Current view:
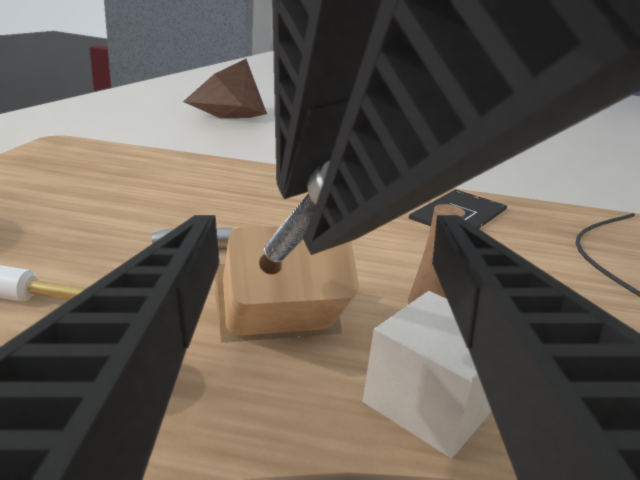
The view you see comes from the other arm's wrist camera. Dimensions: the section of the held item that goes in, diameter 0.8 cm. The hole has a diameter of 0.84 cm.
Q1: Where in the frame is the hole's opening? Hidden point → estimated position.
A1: [270, 263]

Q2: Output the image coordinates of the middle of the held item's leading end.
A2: [275, 251]

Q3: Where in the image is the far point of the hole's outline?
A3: [274, 253]

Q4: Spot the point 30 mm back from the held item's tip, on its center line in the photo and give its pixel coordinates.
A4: [307, 215]

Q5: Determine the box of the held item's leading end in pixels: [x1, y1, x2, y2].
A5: [264, 240, 286, 262]

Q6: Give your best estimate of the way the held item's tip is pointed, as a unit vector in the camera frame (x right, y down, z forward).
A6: [-0.37, 0.35, 0.86]

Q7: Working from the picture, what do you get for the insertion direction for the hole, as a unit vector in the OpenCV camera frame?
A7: [-0.21, 0.43, 0.88]

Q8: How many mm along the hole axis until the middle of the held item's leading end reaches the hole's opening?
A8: 10.2 mm

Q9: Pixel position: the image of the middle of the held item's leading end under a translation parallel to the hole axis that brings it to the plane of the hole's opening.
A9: [271, 263]

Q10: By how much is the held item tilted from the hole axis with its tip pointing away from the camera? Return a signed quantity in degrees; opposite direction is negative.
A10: 1

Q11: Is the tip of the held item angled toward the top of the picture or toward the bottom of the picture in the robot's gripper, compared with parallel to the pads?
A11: up

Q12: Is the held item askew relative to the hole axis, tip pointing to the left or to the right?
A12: left
